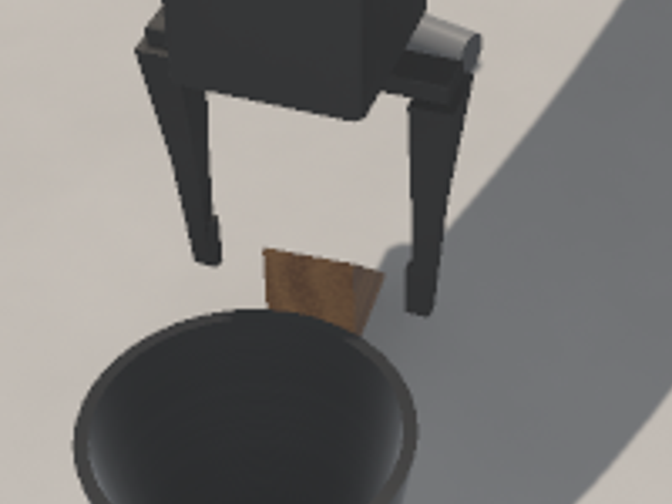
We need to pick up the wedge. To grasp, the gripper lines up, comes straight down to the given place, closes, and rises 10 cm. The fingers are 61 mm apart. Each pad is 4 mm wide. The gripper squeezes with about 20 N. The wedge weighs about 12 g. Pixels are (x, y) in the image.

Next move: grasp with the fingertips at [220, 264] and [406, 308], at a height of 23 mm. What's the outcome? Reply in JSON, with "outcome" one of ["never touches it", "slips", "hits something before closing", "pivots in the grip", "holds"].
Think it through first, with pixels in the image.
Way in: clear.
The fingers overlap it by 14 mm from their tips.
Width at the pads: 28 mm
Once gripped, the pads press on it head-on.
Weight: about 12 g
Center of mass: [321, 288], 10 mm horizontally from the middle of where it's gripped
The pads can hold that.
Answer: {"outcome": "holds"}
